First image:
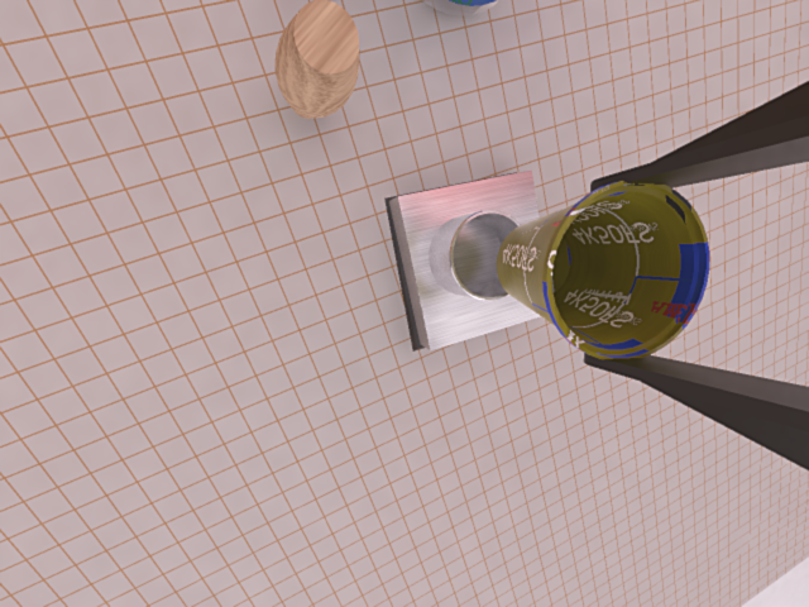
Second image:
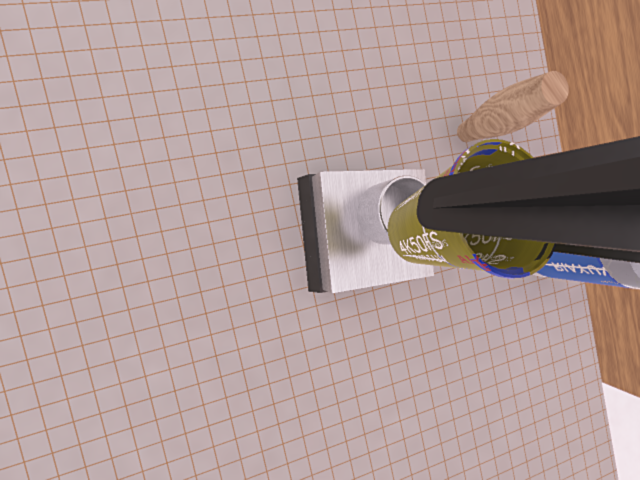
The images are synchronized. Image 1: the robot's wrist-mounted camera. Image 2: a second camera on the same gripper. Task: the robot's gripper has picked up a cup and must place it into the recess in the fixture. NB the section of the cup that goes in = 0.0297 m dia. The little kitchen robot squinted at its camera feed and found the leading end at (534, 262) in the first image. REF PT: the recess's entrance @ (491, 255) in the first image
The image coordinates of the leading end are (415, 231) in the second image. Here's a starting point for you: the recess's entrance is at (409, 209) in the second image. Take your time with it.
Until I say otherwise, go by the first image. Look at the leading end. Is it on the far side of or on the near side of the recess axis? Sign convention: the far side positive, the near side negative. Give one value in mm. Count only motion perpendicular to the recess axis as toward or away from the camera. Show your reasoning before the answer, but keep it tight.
The first image: leading end at (534, 262), recess at (491, 255)
The second image: leading end at (415, 231), recess at (409, 209)
Let g be the gap along the axis, d the offset away from the first image's camera, and s the offset downward in the first image
s ≈ 2.8 mm
In the first image it looks 15.4 mm out along the axis: 0.49 g + 0.87 d - 0.02 s = 15.4
In the second image it looks 1.5 mm out along the axis: 0.6 g - 0.23 d - 0.77 s = 1.5
Solving: g = 10.6 mm, d = 11.8 mm
Answer: 11.8
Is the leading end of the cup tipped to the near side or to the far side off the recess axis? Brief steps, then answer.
If it were straight, the cup would be seen about 35° from end-on
It's seen about 28° from end-on
Its back end leans 35 - 28 = 7° to the near side, so its leading end points to the far side
Answer: far side
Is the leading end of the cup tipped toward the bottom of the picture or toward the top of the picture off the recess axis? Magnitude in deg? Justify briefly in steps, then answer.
Leading end at (534, 262)
30 mm back along its center line: (584, 268)
If it were straight, that would be at (596, 263)
The difference has a component of 4.8 px toward the bottom of the picture
At about 3.44 px/mm, that's 4.8 / 3.44 = 1.4 mm
Its back end leans asin(1.4 / 30) = 3° that way, so its leading end points toward the top of the picture
Answer: 3° up
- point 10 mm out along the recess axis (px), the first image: (505, 255)
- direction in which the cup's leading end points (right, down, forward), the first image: [-0.17, -0.16, 0.97]
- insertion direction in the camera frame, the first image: [-0.29, -0.11, 0.95]
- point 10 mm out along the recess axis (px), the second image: (422, 207)
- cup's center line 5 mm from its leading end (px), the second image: (422, 229)
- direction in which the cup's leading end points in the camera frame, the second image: [-0.31, 0.14, 0.94]
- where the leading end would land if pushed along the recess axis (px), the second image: (402, 232)
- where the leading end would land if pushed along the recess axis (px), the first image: (518, 262)
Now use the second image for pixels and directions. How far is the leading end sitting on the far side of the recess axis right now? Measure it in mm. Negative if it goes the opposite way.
-5.4
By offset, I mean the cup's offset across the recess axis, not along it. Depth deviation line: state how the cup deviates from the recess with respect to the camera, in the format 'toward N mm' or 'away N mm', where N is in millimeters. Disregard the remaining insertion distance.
toward 5.4 mm
